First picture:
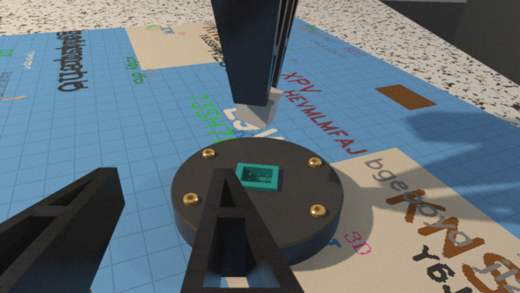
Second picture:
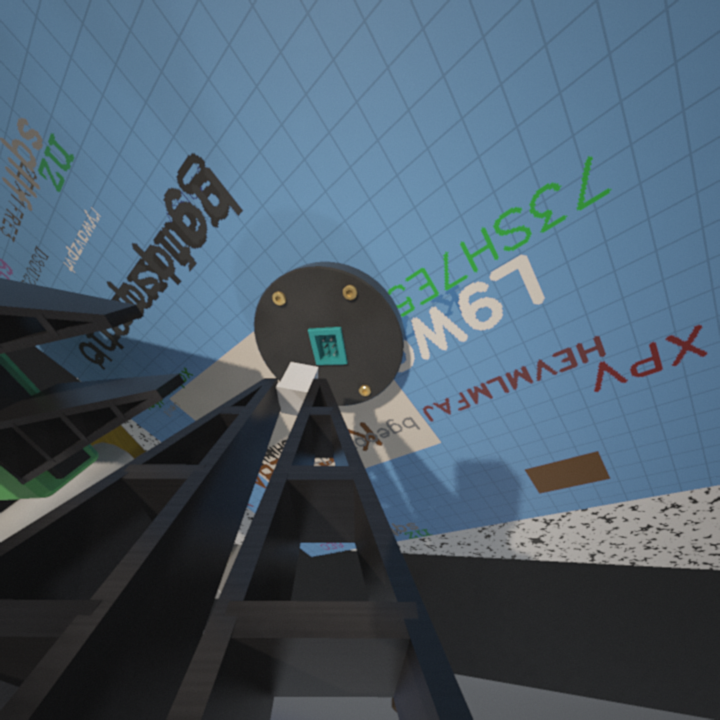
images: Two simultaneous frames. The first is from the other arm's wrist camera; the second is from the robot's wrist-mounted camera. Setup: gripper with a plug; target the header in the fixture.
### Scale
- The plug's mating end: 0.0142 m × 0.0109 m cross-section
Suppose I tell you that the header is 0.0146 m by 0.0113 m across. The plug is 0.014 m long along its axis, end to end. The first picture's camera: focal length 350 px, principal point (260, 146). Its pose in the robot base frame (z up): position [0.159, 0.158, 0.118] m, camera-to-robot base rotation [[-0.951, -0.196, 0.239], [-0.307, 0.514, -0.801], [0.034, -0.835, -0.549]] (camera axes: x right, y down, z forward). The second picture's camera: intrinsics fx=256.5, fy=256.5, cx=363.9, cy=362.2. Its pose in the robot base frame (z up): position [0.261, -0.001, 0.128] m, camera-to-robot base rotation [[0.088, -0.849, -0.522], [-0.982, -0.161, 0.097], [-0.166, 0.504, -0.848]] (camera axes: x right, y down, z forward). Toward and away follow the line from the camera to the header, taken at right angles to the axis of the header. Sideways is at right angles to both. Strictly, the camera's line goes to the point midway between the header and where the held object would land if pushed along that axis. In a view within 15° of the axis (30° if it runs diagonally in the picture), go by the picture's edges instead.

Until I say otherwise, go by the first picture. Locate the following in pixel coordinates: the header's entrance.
(256, 174)
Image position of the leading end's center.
(254, 119)
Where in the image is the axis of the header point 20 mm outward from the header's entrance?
(258, 139)
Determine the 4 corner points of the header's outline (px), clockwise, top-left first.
(243, 166), (272, 168), (271, 183), (240, 180)
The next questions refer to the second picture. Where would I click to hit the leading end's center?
(305, 376)
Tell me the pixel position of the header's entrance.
(327, 347)
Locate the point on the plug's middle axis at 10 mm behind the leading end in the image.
(297, 394)
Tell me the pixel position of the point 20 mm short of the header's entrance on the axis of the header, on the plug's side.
(314, 368)
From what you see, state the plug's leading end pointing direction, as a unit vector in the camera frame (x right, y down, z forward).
[0.14, -0.66, 0.74]
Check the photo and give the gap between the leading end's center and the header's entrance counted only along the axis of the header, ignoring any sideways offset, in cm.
3.00 cm
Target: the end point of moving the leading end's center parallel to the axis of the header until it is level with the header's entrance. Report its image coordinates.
(326, 344)
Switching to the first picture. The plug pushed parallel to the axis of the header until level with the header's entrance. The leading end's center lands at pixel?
(252, 174)
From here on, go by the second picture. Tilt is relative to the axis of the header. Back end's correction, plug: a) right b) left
b
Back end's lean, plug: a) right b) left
a
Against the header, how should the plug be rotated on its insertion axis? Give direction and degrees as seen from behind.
Anticlockwise 16°
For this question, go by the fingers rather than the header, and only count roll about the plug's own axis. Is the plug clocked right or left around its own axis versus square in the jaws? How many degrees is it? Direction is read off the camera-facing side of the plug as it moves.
Right, 6 degrees
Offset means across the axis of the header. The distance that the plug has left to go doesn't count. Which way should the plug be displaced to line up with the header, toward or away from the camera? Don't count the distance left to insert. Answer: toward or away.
away
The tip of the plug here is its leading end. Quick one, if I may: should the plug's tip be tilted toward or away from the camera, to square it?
Away
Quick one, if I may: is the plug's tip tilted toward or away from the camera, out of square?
Toward
